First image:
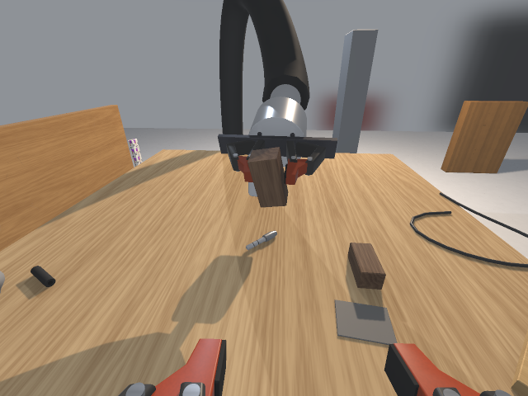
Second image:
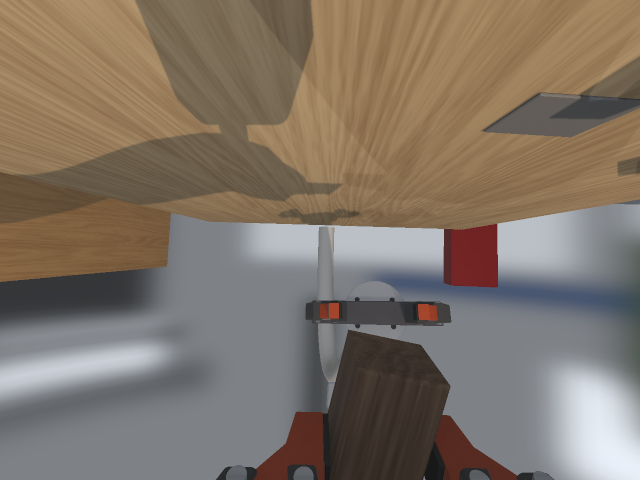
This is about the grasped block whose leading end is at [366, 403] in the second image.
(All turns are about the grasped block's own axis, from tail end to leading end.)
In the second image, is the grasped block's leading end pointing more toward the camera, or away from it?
Away

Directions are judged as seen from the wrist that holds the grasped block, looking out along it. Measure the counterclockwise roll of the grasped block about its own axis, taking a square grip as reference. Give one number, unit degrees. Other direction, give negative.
-11

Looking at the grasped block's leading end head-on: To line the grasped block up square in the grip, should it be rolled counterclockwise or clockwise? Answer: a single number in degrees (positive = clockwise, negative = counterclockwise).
11

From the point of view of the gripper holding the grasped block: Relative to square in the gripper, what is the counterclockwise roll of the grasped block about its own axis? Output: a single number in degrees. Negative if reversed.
-11

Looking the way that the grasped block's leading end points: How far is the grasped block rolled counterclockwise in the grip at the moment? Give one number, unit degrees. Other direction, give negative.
-11

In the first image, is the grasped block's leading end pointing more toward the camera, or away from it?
Toward
